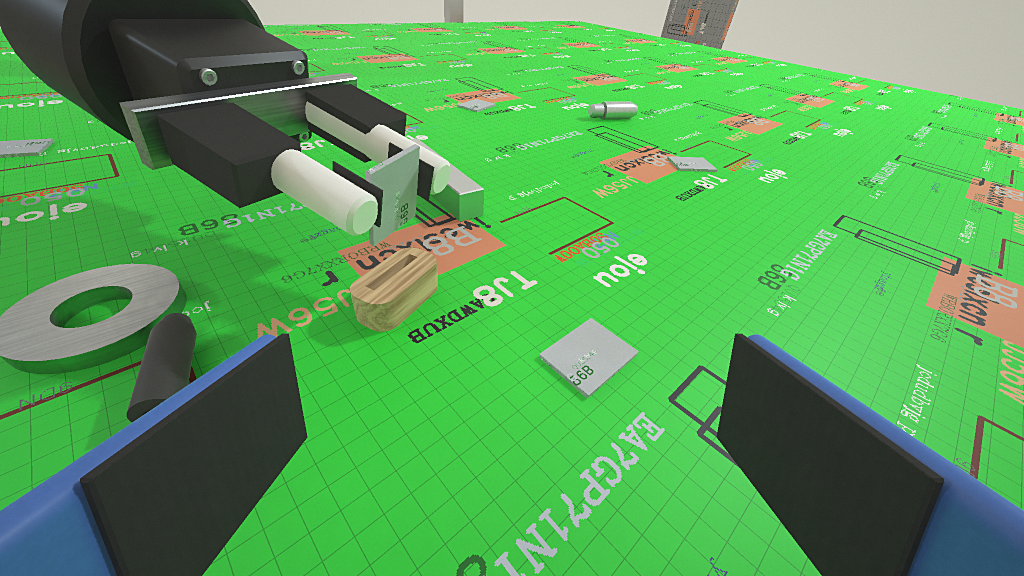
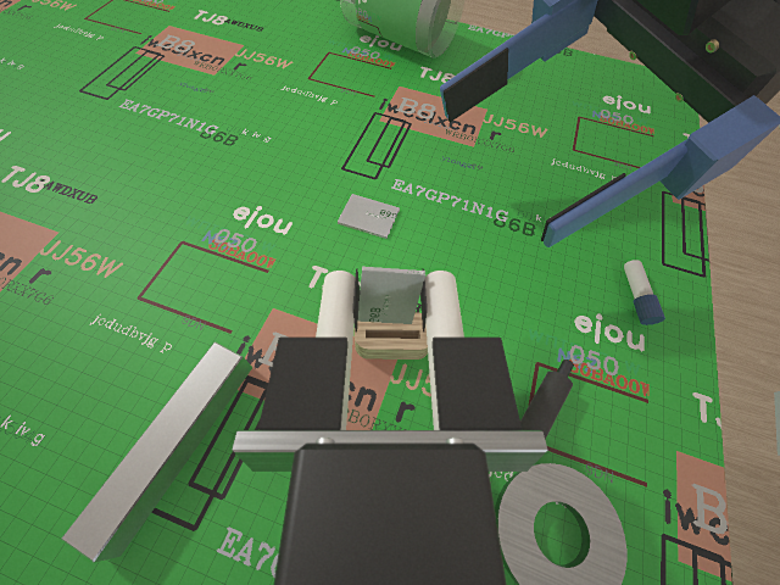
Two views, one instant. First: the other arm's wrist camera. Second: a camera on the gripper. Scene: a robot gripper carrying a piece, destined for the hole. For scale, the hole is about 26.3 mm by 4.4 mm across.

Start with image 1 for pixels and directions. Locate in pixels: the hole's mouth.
[392, 270]

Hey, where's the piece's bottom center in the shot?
[393, 229]

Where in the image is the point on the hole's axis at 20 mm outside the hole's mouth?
[386, 228]

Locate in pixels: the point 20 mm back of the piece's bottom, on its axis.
[394, 187]

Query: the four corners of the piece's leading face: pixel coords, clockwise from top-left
[369, 243], [411, 213], [415, 215], [373, 246]

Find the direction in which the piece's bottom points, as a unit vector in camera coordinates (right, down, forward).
[-0.23, 0.62, 0.75]

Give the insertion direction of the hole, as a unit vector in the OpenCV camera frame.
[-0.08, 0.76, 0.64]

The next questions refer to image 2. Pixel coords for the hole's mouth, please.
[392, 334]

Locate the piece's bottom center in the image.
[384, 321]

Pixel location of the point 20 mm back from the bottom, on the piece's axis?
[390, 291]

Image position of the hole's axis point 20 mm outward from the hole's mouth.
[395, 316]

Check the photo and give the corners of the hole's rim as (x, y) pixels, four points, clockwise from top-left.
[365, 329], [419, 330], [420, 338], [365, 338]

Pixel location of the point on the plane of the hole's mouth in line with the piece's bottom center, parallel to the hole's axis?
[383, 335]

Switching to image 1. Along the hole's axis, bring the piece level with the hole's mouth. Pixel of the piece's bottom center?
[398, 264]

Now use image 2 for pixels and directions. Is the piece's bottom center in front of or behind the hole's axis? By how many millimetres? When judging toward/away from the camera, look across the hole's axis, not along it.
1.5 mm in front

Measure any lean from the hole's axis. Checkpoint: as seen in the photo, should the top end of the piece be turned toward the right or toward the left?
left

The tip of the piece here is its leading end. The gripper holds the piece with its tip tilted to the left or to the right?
The tip is tilted to the left.

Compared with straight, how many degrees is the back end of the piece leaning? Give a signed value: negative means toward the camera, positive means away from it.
+13°

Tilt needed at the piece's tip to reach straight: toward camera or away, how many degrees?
Away, 13°

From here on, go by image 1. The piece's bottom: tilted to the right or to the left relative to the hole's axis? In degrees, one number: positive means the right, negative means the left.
-6

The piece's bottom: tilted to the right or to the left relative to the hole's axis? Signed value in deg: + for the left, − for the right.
6

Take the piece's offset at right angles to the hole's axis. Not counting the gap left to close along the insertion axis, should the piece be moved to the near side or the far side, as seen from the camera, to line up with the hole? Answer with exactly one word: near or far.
near

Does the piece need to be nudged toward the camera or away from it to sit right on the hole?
Toward it
